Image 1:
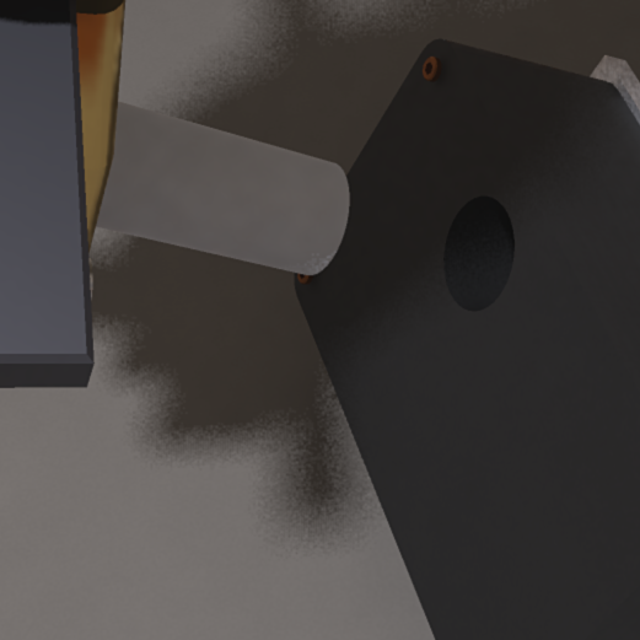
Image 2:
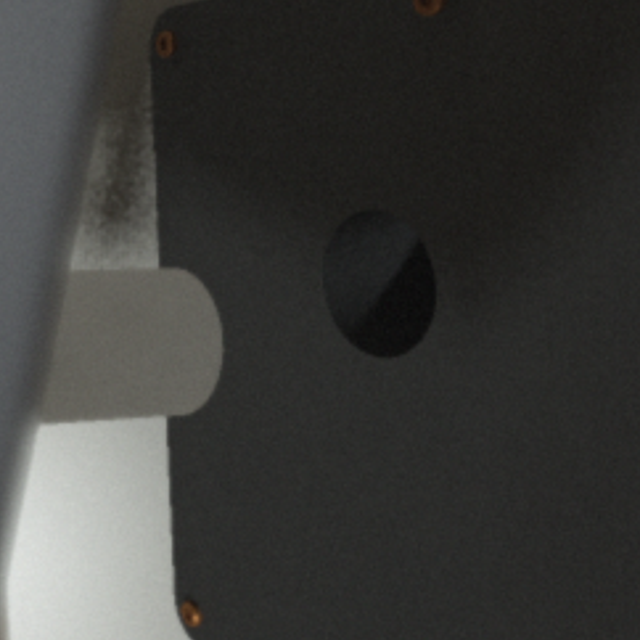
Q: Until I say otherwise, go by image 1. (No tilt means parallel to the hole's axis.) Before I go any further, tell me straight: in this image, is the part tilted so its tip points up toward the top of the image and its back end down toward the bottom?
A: No
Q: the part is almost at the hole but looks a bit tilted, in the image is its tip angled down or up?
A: its tip is angled down.
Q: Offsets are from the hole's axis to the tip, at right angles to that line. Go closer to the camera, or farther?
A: Farther.
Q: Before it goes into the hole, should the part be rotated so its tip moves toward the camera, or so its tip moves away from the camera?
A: It should be rotated so its tip moves away from the camera.
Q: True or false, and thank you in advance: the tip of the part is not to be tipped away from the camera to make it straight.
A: False
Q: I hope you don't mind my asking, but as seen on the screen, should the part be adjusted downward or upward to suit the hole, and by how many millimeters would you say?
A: Downward, 2 mm
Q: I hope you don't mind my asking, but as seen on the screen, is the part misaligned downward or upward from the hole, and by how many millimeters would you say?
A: Upward, 2 mm
